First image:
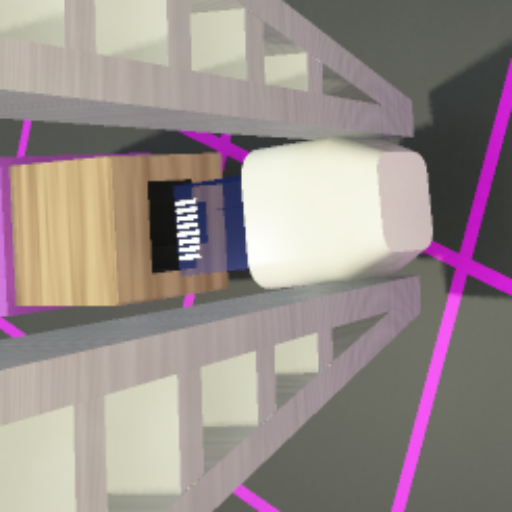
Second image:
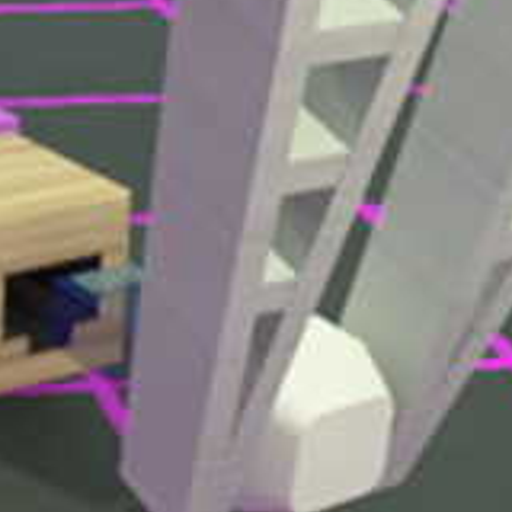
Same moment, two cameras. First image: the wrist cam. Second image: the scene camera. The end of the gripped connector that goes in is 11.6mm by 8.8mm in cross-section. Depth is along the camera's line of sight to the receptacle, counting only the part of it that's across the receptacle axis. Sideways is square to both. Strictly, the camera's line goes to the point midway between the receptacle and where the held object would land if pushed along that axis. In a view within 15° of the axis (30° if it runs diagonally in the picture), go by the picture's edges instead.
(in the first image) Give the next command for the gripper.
Swing the gripped connector's rear end 4° down in the image and 5° toward the camera, pivoting on its tip. Shift the gripped connector 0.0008 m up in the image and 0.0027 m away from the camera. Then slide it straight in.
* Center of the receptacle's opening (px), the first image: [172, 225]
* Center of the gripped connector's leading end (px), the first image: [194, 230]
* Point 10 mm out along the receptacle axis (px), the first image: [222, 222]
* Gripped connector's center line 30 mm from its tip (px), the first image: [379, 204]
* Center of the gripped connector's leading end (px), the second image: [93, 299]
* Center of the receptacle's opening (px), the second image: [51, 297]
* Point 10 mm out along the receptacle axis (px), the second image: [112, 331]
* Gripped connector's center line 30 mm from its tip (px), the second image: [311, 435]
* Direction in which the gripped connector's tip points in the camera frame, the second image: [-0.60, -0.30, 0.74]
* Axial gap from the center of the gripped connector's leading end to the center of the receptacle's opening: 0.0077 m
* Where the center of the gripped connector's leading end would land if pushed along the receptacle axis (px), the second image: [47, 273]
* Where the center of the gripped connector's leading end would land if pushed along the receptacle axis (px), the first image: [156, 231]
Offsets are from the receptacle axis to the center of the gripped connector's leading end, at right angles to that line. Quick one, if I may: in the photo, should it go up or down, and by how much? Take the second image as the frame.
Down, 1.9 mm
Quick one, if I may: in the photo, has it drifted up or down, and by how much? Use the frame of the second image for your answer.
Up, 1.9 mm
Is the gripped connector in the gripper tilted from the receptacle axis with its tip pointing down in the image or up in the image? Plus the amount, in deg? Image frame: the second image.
Up, 2°
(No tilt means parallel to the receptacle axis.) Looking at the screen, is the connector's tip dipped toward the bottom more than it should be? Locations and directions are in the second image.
No
